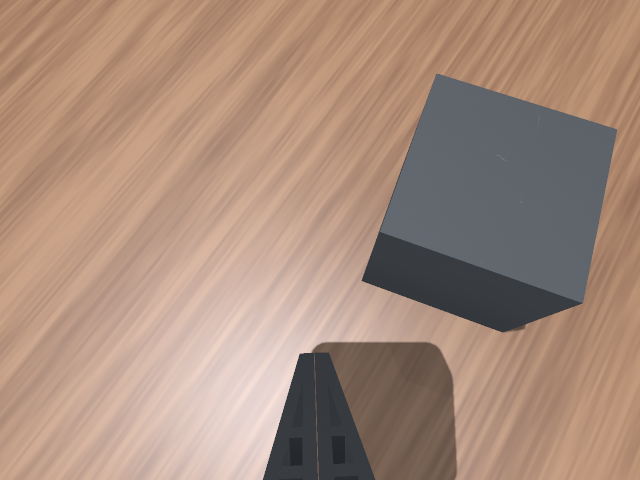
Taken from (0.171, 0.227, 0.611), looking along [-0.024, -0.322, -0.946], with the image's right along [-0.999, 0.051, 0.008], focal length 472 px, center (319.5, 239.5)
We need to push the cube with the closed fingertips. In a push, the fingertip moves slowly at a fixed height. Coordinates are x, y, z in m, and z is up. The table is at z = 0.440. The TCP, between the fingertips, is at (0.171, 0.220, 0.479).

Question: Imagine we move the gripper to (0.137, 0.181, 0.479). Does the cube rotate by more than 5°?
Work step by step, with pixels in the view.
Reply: The push goes from (314, 372) to (421, 233).
In the view, it goes mostly up.
The center of mass is at (472, 214). Projected to the push's height, it's at (485, 199).
The push's line passes left of the center of mass.
Pushing up, left of the center of mass, turns it clockwise.
Answer: Yes.

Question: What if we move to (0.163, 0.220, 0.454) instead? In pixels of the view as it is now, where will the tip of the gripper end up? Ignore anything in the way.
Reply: (341, 375)

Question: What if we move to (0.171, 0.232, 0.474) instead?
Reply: (317, 420)

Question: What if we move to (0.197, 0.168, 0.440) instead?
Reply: (240, 242)
